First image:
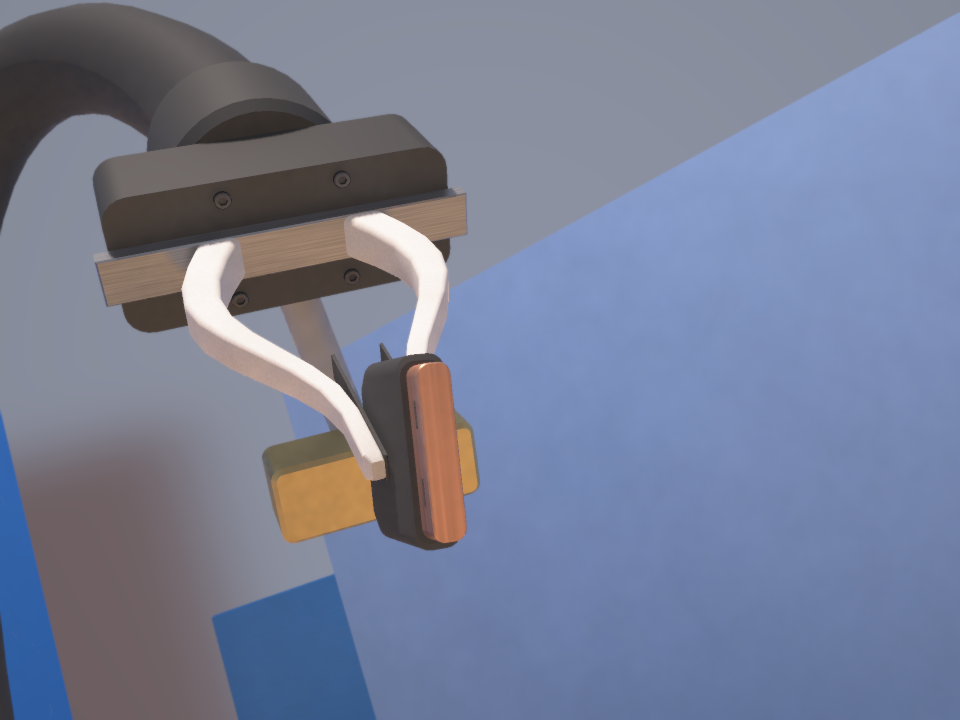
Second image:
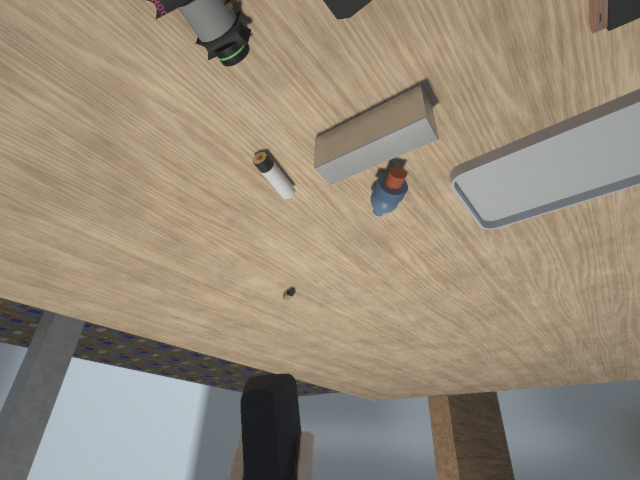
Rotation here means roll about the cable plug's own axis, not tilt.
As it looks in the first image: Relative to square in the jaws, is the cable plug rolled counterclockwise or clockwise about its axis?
Clockwise

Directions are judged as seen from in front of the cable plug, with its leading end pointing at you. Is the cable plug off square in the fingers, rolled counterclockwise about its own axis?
No

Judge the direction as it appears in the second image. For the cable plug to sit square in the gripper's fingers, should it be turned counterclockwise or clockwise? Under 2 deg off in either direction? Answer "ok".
Clockwise

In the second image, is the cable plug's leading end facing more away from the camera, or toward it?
Away
